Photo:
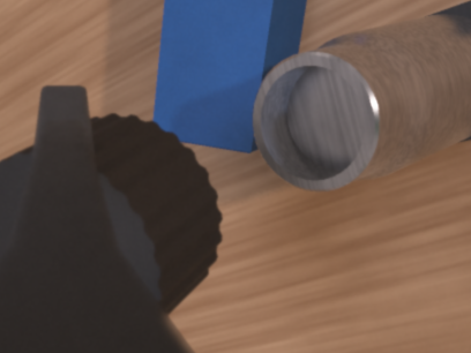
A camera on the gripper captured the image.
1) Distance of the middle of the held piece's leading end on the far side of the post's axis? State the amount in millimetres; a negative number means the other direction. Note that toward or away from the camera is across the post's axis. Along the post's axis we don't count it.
+1
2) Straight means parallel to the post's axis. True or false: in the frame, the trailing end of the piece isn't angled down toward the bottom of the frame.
False
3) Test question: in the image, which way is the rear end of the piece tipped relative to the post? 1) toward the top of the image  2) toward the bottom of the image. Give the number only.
2
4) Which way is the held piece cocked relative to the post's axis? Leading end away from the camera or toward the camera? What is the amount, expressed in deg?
Away, 12°
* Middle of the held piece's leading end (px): (128, 212)
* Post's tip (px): (309, 124)
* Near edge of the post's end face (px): (371, 101)
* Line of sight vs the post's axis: 33°
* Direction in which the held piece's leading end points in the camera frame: [0.56, -0.39, 0.73]
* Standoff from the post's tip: 61 mm
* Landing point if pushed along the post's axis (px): (310, 144)
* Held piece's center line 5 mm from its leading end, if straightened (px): (108, 219)
